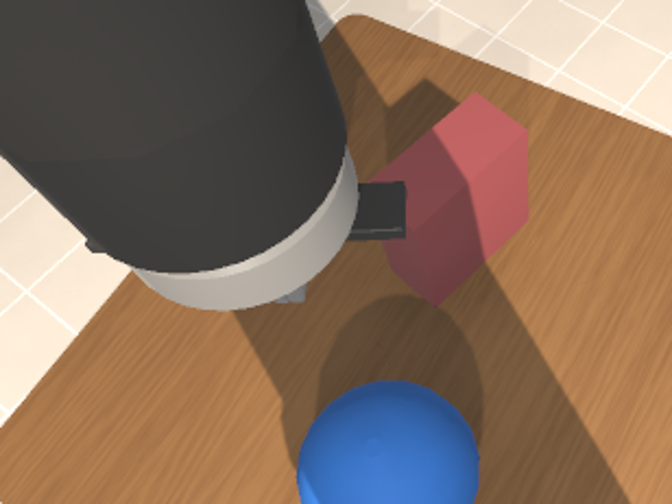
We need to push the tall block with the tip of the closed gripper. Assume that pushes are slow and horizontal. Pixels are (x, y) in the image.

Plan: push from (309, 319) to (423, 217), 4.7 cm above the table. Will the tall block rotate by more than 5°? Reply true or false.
false
